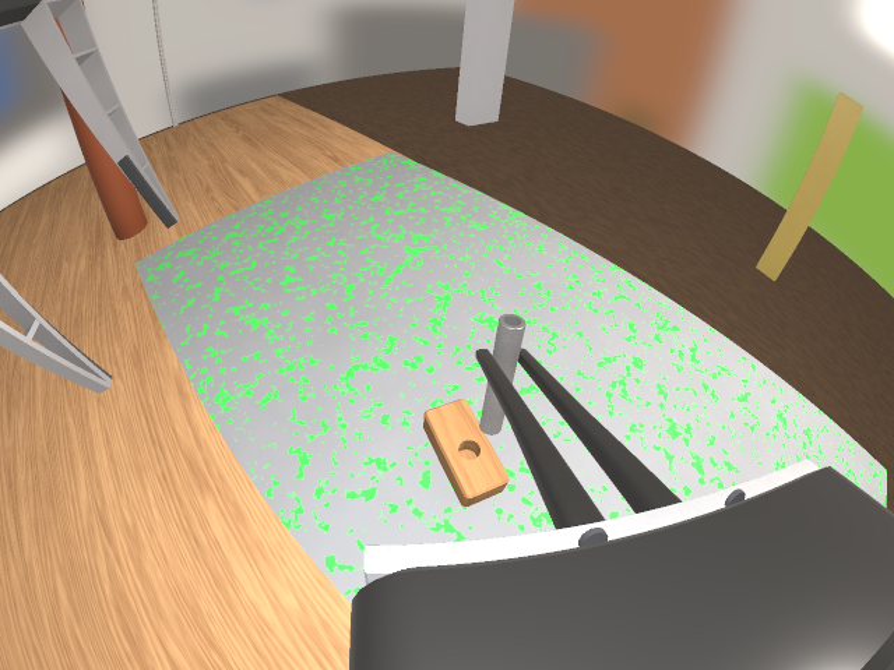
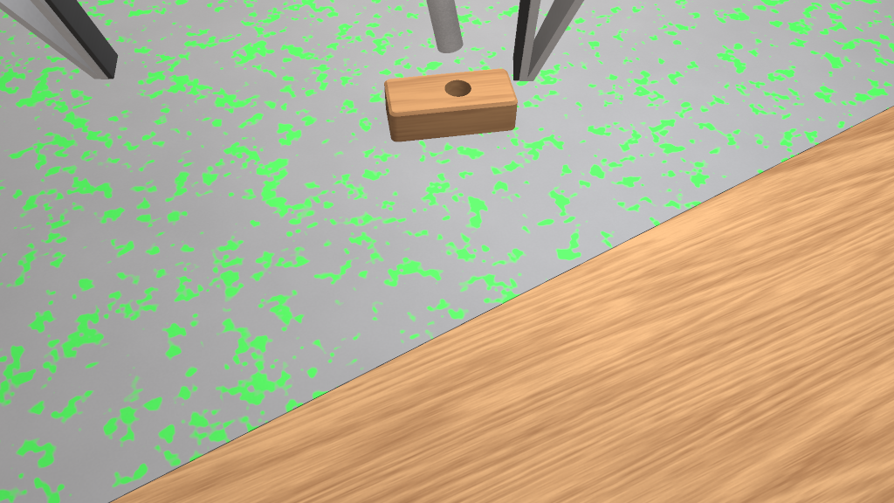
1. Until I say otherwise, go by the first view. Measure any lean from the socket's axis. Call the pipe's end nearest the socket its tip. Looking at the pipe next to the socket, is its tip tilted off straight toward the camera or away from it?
Its tip is tilted off toward the camera.
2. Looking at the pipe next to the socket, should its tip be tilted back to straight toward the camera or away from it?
Its tip should be tilted back away from the camera.
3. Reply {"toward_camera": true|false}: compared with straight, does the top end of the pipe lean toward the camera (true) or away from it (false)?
{"toward_camera": false}
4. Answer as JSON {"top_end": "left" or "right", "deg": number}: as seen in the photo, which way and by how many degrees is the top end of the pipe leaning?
{"top_end": "left", "deg": 4}
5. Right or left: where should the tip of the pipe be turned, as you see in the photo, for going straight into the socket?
left
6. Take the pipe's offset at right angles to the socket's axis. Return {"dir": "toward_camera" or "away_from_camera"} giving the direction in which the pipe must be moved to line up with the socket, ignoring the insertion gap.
{"dir": "toward_camera"}
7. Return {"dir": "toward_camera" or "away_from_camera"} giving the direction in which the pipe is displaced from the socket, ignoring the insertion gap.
{"dir": "away_from_camera"}
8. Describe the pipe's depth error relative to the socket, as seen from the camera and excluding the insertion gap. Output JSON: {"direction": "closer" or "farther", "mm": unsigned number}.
{"direction": "farther", "mm": 8.5}
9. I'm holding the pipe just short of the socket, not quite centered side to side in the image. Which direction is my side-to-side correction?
Leftward.
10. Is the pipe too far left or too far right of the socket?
right
